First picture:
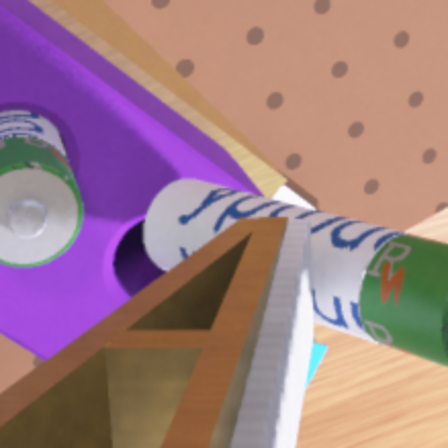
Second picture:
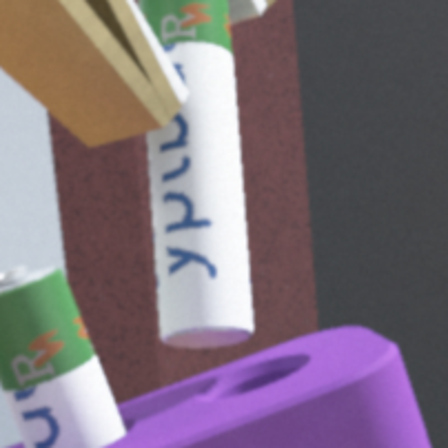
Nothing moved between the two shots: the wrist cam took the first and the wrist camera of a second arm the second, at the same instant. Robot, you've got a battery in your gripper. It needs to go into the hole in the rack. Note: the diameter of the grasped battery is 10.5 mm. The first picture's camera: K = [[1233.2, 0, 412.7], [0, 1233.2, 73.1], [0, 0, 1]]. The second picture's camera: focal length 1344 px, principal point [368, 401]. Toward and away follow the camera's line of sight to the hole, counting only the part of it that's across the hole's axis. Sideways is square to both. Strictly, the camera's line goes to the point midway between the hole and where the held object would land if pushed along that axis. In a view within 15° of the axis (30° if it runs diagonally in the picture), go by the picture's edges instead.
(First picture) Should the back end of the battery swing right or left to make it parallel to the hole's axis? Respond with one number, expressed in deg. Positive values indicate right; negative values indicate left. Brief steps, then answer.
Tip at [181, 224]
30 mm back along its center line: [371, 281]
If it were straight, that would be at [241, 332]
The difference has a component of 141.9 px right
At about 10.99 px/mm, that's 141.9 / 10.99 = 12.9 mm
Its back end leans asin(12.9 / 30) = 25° that way, so its tip points left
Answer: -25
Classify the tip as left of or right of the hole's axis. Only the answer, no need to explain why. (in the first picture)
right
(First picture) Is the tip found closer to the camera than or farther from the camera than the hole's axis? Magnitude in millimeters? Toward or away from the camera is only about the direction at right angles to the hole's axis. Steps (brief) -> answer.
The first picture: tip at [181, 224], hole at [163, 263]
The second picture: tip at [207, 339], hole at [253, 376]
Let g be the gap along the axis, d the offset away from the first picture's camera, and s the offset to the right in the first picture
s ≈ 3.8 mm
In the first picture it looks -3.0 mm out along the axis: 0.39 g + 0.92 d - 0.03 s = -3.0
In the second picture it looks 5.8 mm out along the axis: 0.98 g - 0.07 d + 0.19 s = 5.8
Solving: g = 4.8 mm, d = -5.2 mm
Answer: closer, 5.2 mm
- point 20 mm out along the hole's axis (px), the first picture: [196, 333]
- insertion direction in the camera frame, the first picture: [-0.35, -0.21, 0.91]
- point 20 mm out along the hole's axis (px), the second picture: [192, 206]
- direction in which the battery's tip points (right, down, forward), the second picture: [0.09, 0.99, -0.15]
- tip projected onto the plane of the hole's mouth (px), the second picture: [221, 378]
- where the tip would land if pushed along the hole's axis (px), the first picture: [173, 211]
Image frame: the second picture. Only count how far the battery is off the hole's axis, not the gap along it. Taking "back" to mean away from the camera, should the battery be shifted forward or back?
forward
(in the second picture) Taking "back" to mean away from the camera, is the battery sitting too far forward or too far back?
too far back
